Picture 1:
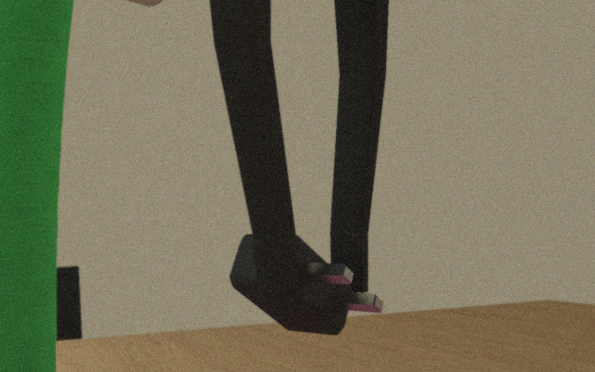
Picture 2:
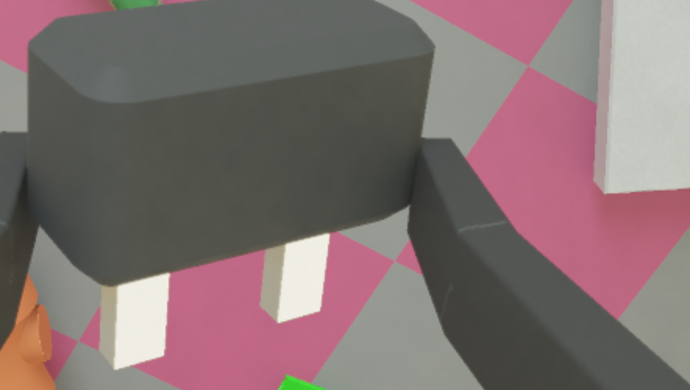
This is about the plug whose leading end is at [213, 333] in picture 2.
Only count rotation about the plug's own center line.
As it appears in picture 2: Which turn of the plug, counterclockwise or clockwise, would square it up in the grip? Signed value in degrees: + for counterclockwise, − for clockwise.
-29

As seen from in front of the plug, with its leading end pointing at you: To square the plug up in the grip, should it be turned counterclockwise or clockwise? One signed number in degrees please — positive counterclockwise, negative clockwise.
+29
